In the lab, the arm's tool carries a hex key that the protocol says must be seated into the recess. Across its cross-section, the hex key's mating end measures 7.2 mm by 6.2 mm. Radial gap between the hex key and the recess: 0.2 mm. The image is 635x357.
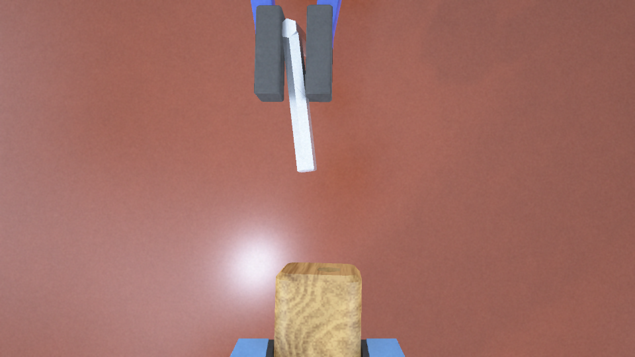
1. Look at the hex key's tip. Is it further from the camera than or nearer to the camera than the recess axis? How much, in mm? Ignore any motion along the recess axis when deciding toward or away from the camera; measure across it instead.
22.5 mm further

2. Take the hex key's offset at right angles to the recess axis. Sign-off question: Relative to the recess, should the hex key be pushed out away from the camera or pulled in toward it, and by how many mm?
In toward the camera, 22.5 mm
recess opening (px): [329, 269]
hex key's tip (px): [307, 171]
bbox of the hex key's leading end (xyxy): [299, 170, 315, 172]
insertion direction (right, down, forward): [-0.02, 1.00, -0.04]
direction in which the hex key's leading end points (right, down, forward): [0.12, 0.99, -0.06]
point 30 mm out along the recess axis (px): [330, 168]
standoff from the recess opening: 30.4 mm
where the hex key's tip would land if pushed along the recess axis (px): [305, 256]
